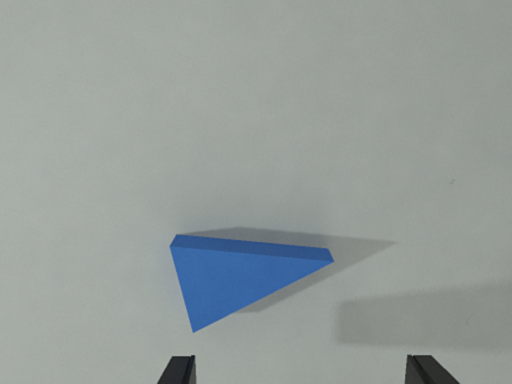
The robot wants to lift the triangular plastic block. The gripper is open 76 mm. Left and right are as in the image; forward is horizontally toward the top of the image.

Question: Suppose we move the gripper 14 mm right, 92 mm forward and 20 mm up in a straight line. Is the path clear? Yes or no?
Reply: Yes
